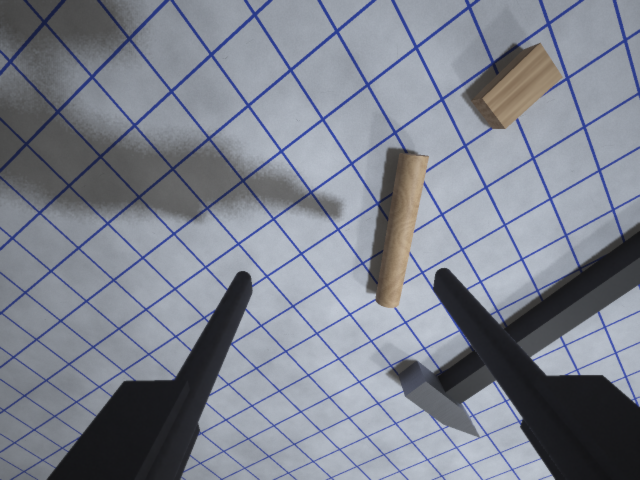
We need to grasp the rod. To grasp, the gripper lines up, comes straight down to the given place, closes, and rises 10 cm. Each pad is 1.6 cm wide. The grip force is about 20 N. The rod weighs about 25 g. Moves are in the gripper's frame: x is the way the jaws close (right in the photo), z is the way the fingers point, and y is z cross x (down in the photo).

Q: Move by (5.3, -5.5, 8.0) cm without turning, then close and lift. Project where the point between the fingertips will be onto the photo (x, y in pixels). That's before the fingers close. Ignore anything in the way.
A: (407, 160)

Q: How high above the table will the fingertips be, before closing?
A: 1.0 cm

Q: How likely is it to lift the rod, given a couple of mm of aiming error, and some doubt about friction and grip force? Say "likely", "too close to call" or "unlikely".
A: likely

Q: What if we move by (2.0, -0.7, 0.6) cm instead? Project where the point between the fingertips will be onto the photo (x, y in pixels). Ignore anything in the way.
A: (377, 265)

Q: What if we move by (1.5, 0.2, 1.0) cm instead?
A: (367, 276)

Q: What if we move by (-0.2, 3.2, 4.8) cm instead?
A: (334, 287)

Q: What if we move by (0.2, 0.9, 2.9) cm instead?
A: (342, 272)

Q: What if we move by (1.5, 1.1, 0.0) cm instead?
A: (370, 299)

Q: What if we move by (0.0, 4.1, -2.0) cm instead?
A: (344, 369)

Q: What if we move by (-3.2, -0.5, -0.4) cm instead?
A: (281, 279)
